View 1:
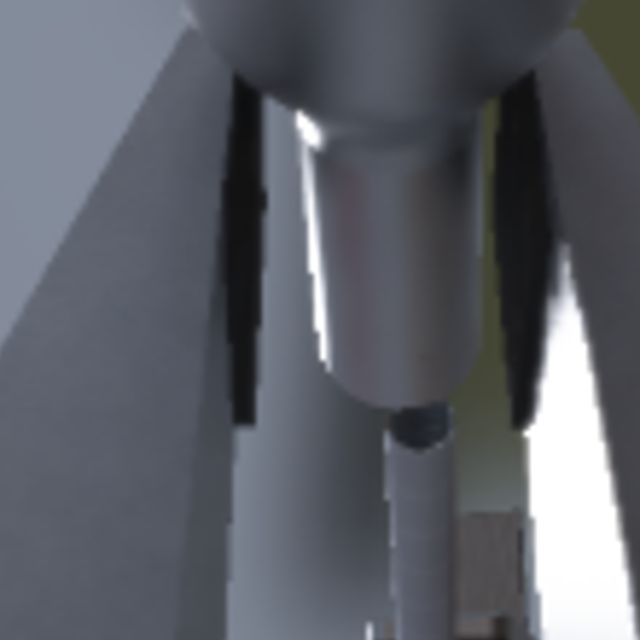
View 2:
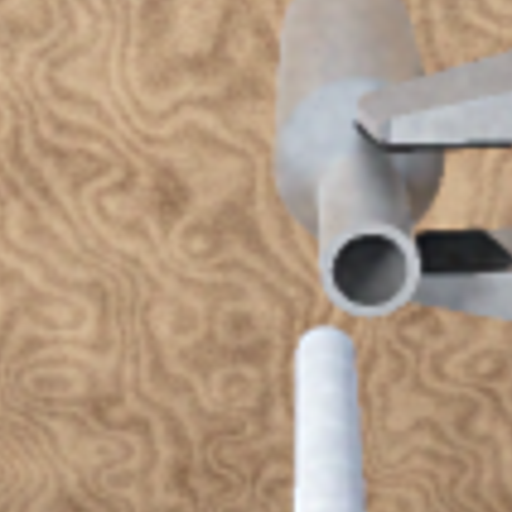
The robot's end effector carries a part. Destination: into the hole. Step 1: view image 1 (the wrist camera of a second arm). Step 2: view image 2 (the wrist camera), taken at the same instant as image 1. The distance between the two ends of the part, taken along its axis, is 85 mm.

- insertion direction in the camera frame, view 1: [-0.04, -0.64, -0.77]
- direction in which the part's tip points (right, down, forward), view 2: [0.01, -0.53, 0.85]
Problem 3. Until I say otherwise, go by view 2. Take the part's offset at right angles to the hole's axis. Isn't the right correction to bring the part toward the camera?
Yes
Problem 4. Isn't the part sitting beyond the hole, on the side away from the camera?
Yes
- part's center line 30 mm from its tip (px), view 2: (329, 471)
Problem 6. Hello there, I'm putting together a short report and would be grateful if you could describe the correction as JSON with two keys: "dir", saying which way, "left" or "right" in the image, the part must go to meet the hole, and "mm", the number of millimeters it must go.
{"dir": "right", "mm": 6}
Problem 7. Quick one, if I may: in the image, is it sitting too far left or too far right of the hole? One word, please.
left
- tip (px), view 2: (326, 354)
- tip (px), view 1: (419, 421)
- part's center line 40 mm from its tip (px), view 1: (424, 600)
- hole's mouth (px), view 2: (369, 270)
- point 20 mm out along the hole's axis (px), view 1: (405, 456)
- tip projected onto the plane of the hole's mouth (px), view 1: (415, 276)
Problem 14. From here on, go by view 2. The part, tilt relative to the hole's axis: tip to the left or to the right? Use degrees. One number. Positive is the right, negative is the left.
0
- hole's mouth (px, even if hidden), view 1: (399, 338)
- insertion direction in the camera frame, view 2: [0.01, -0.53, 0.85]
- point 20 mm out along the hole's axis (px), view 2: (375, 328)
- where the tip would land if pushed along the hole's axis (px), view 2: (324, 280)
